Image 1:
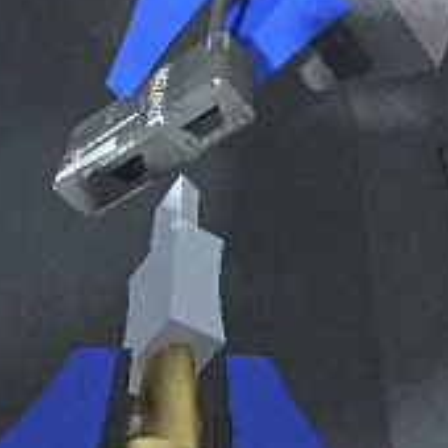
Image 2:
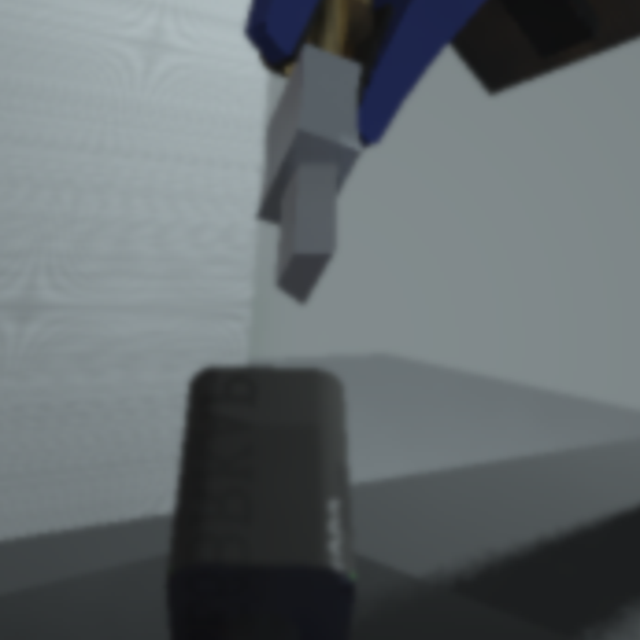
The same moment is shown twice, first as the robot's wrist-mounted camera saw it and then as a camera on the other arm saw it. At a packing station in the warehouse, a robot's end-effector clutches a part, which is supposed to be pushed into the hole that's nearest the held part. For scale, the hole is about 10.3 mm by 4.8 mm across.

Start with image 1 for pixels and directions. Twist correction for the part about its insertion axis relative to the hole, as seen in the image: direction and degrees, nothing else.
clockwise 19.3°
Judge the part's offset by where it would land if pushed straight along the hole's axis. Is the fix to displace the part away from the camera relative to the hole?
Yes
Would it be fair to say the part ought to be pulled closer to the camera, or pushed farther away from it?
pushed
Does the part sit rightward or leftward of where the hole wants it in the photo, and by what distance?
Leftward, 3.6 mm
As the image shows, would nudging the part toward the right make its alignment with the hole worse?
No
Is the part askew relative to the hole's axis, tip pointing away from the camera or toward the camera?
away
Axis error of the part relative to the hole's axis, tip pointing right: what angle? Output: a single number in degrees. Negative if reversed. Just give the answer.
-2.2
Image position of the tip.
(179,196)
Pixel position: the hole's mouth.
(205,124)
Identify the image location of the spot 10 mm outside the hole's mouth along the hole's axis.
(203,153)
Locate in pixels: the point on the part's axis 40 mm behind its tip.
(166,382)
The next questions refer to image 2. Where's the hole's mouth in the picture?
(264,422)
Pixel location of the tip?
(301,275)
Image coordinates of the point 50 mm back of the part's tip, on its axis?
(314,52)
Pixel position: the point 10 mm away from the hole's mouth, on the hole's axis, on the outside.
(266,352)
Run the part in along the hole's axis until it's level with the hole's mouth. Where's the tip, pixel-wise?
(303,433)
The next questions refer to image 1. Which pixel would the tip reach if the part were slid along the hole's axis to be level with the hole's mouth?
(189,115)
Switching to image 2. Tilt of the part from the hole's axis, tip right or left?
left
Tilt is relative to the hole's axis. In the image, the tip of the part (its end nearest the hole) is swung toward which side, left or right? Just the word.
left
